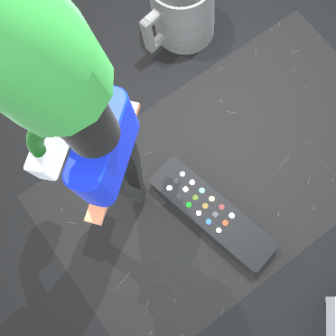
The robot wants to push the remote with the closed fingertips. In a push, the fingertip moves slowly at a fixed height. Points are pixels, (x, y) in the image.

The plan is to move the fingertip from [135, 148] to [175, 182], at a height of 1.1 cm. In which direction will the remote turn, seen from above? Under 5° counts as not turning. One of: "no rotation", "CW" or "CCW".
no rotation
